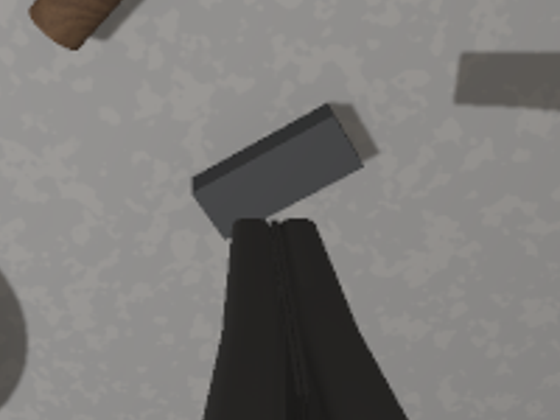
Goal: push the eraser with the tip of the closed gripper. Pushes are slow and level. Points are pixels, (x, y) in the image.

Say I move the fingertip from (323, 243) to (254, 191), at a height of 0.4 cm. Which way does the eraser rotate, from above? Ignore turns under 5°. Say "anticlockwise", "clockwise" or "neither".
clockwise
